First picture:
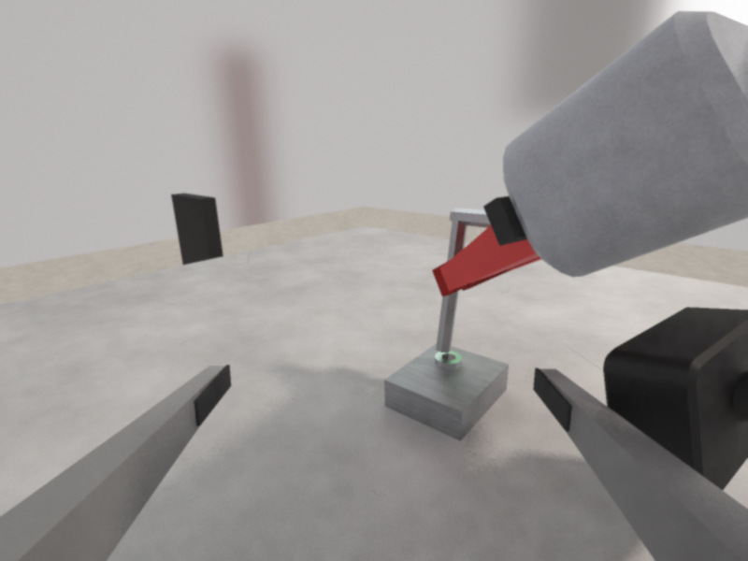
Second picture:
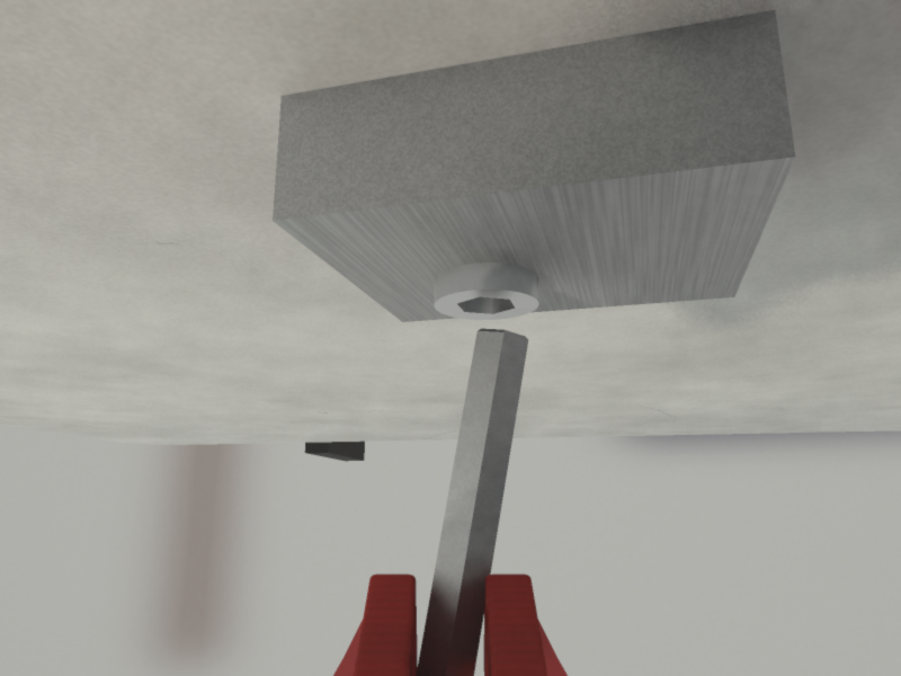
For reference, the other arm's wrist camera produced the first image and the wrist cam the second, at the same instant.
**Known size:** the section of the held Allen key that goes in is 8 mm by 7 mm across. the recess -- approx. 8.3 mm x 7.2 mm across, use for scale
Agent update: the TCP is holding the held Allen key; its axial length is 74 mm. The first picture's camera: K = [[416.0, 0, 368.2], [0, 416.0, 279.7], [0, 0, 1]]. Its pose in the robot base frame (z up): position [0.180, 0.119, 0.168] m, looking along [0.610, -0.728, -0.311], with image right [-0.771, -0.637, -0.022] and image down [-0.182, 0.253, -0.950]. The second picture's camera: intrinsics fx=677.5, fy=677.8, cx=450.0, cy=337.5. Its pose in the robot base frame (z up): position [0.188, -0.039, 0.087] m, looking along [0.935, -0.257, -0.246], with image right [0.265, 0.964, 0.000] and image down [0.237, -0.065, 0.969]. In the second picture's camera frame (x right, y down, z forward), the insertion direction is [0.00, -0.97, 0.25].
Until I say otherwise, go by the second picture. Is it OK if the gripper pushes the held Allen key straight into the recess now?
Not yet. Swing the held Allen key's rear end 10.5 deg right and 2.4 deg toward the camera, pivoting on its leading end. Roll it 15.4 deg counterclockwise, as seen from its rear end. Shift the held Allen key 2.1 mm left and 2.1 mm toward the camera. Then guide it straight in.
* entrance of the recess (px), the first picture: (448, 356)
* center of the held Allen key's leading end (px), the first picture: (443, 350)
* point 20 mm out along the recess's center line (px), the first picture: (450, 322)
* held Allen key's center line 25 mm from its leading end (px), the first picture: (449, 304)
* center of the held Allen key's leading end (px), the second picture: (502, 334)
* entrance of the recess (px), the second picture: (486, 305)
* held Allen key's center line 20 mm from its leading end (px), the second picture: (477, 481)
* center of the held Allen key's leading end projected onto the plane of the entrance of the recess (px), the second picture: (501, 310)
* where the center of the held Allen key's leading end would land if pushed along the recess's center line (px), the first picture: (442, 356)
